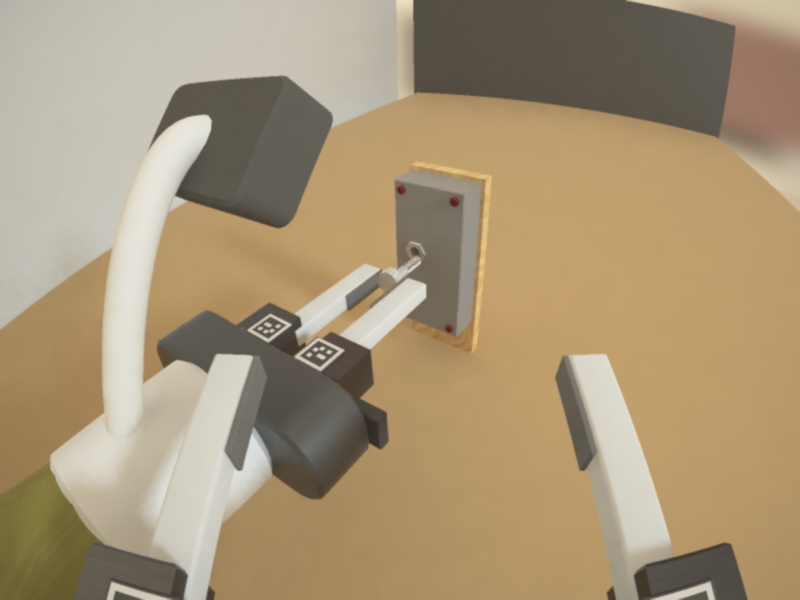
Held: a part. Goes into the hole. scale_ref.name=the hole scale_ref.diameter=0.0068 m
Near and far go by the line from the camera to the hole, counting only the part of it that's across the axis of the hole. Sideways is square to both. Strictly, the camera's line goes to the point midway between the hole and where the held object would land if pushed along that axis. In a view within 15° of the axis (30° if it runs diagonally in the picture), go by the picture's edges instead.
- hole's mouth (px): (414, 252)
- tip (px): (417, 260)
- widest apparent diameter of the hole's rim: 11 px
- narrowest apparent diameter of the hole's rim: 8 px
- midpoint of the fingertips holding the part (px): (394, 280)
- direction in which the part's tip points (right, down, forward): [0.55, -0.48, 0.68]
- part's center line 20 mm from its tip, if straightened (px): (398, 275)
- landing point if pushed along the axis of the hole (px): (419, 258)
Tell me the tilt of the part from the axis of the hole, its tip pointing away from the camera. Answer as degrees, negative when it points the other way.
0
